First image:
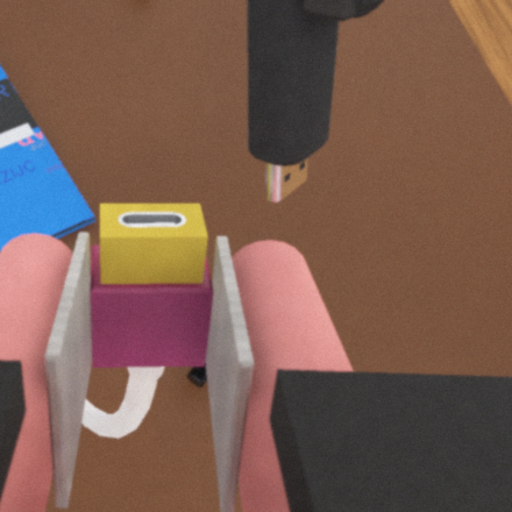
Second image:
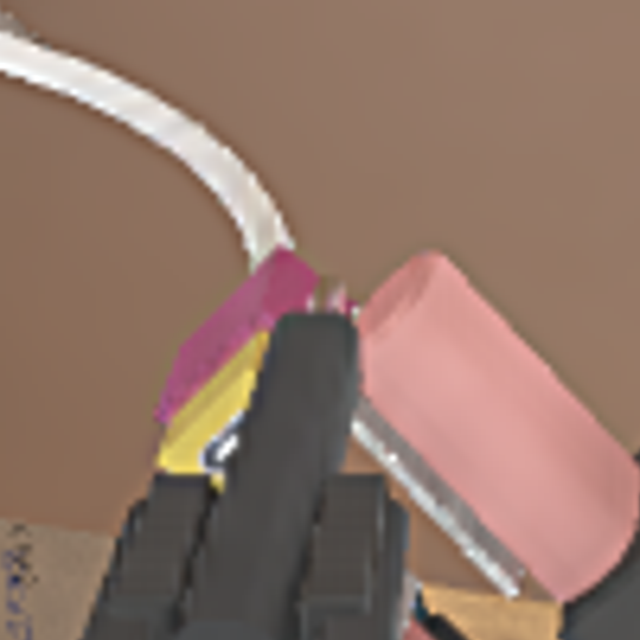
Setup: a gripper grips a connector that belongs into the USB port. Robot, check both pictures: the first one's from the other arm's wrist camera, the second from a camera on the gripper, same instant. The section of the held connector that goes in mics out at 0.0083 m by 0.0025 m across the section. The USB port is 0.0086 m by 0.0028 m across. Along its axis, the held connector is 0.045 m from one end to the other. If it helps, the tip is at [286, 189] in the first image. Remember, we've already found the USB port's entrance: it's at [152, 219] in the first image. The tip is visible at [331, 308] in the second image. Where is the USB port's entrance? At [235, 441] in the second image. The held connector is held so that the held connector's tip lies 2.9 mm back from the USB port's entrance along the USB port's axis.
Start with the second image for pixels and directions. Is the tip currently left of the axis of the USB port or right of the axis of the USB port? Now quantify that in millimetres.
5.7 mm right
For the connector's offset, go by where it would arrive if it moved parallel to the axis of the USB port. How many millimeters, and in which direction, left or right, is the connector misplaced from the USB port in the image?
5.7 mm, right
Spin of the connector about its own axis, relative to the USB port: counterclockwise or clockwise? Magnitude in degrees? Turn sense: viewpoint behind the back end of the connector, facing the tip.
43 degrees counterclockwise
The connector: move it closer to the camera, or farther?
Farther
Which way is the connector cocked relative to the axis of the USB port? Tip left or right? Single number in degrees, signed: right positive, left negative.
1
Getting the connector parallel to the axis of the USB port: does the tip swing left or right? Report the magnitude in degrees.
1 degree left
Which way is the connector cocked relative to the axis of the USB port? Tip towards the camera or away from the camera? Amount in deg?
9 degrees towards
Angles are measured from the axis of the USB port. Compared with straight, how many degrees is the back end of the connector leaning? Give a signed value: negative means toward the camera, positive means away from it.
+9°
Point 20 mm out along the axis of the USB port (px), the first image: [158, 79]
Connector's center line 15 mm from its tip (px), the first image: [290, 90]
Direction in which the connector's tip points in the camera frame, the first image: [0.12, 0.74, 0.66]
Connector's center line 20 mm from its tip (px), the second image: [291, 447]
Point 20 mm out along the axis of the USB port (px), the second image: [198, 563]
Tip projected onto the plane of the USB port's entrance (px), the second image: [334, 294]
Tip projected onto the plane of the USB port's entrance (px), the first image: [282, 206]
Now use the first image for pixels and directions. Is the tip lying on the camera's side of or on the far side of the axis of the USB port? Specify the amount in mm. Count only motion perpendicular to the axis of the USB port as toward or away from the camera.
7.4 mm to the far side
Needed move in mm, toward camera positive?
7.4 mm
